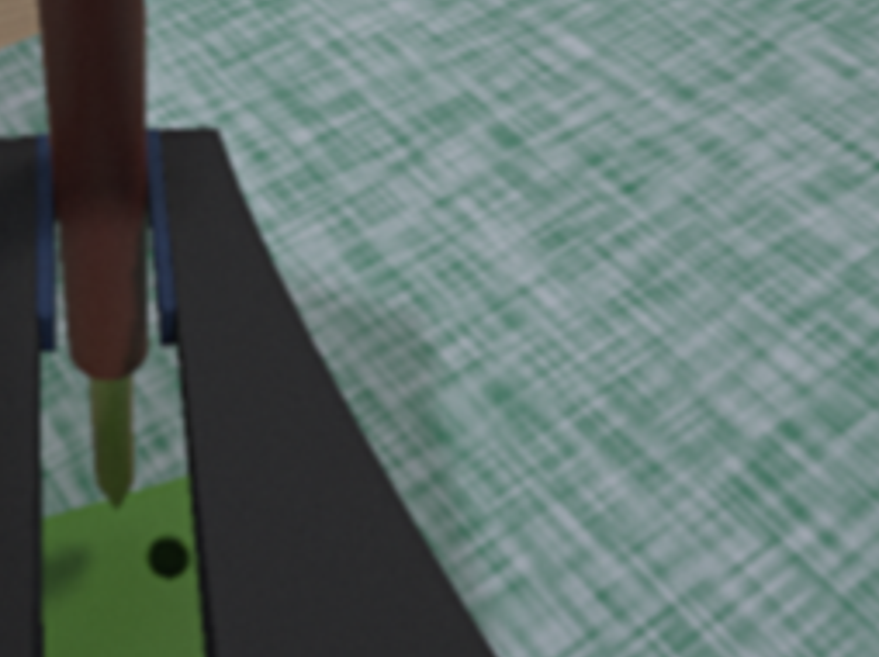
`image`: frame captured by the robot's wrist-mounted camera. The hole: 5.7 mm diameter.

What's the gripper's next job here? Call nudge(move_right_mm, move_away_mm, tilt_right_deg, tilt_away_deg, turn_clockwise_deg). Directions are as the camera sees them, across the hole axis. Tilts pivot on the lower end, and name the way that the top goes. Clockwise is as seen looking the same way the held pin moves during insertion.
nudge(6.7, -3.2, 0, 0, 0)
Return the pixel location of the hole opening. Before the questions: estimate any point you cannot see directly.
(168, 556)
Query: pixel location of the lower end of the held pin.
(116, 507)
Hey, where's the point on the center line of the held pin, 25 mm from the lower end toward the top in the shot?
(111, 402)
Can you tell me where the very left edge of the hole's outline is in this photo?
(146, 556)
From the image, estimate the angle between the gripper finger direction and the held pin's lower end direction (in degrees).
91
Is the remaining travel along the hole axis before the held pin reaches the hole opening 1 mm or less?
no
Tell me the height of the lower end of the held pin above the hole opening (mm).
7.5
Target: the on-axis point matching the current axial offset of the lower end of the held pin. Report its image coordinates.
(168, 529)
